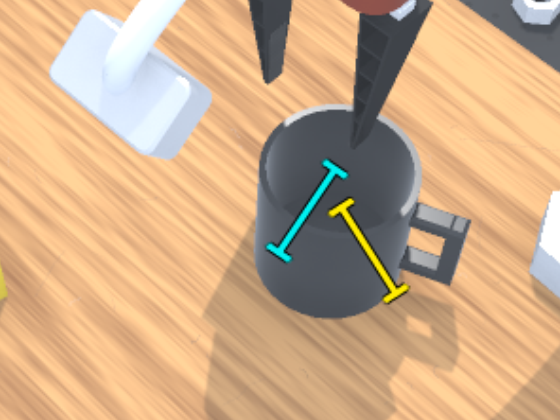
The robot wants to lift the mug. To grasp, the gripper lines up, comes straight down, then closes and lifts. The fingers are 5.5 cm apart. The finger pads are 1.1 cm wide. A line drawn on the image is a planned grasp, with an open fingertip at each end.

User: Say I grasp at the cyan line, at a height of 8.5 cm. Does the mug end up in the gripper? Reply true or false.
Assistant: false
